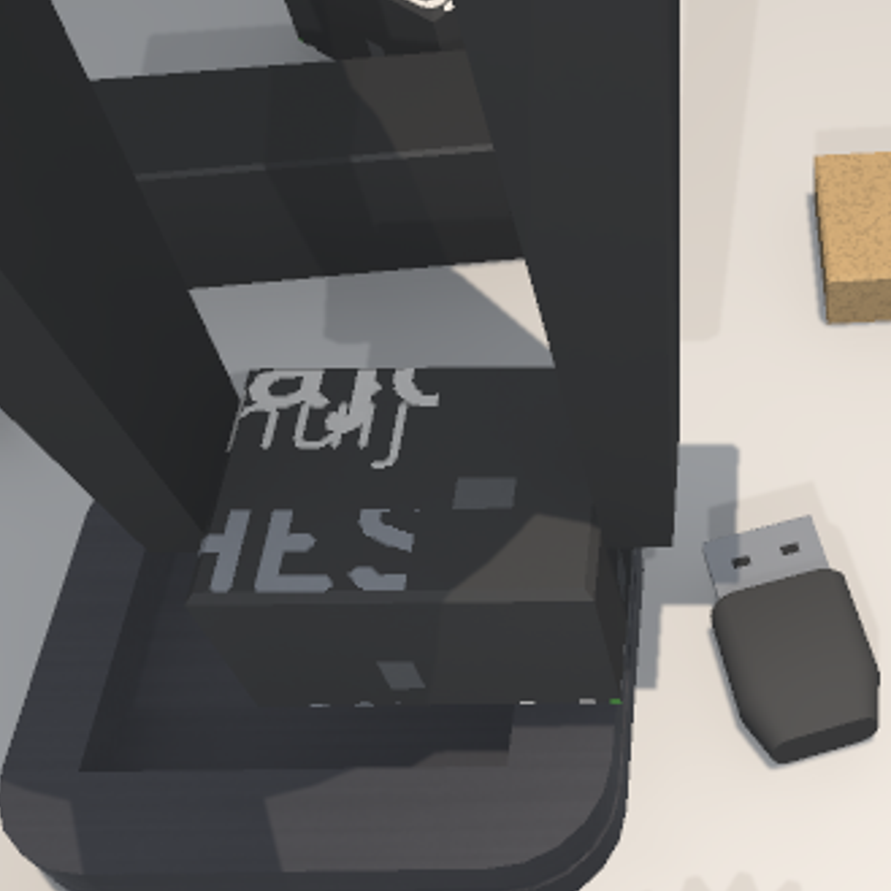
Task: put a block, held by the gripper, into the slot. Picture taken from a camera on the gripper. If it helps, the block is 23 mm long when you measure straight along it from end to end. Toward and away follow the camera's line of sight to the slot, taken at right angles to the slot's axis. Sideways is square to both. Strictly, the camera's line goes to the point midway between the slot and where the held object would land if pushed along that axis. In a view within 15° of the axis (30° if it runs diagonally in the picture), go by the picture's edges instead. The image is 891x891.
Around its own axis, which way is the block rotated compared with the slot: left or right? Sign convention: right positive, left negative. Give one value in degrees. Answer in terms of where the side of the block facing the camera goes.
0.0

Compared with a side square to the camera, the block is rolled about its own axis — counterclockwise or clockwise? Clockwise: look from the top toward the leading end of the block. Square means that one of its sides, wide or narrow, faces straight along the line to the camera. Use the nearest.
Clockwise

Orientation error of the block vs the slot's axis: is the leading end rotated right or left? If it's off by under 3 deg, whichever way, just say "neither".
neither
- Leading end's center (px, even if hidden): x=459, y=592
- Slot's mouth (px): x=324, y=622
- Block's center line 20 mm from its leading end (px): x=416, y=489
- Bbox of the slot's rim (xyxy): [78, 490, 540, 772]
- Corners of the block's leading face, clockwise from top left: x=318, y=495, x=631, y=492, x=614, y=698, x=271, y=703
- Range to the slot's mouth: 17.6 cm
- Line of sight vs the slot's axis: 34.5 deg
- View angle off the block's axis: 33.3 deg
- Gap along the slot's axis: 6.1 mm
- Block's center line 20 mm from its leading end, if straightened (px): x=416, y=489
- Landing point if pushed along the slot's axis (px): x=471, y=620
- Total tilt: 0.0 deg
